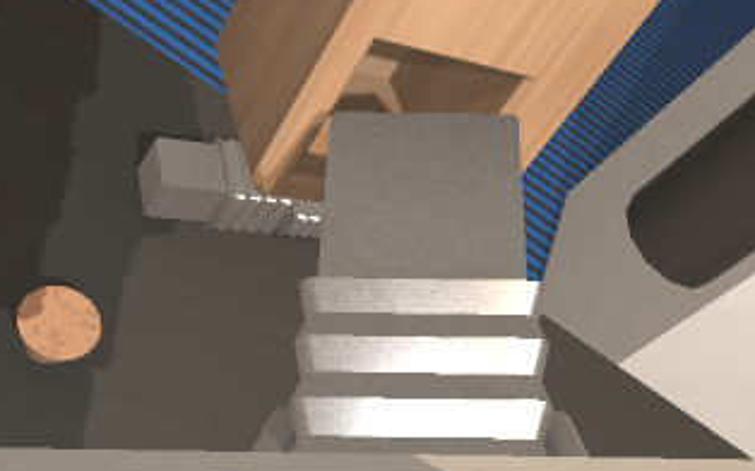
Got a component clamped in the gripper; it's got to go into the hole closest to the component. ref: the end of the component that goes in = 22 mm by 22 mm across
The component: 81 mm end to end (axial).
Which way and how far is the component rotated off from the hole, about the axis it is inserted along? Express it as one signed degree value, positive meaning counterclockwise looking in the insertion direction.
+31°
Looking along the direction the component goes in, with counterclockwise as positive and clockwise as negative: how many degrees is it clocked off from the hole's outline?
31°
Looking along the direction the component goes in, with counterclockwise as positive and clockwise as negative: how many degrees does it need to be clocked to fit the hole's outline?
-31°
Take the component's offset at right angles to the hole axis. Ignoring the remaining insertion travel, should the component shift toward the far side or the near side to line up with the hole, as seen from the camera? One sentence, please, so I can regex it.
It should shift toward the near side.
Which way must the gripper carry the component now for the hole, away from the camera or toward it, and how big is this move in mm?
Toward the camera, 2 mm.
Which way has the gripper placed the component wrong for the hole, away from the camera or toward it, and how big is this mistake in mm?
Away from the camera, 2 mm.
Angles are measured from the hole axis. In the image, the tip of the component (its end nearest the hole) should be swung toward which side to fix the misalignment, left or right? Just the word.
left
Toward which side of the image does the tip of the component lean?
Right
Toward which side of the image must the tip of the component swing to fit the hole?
Left
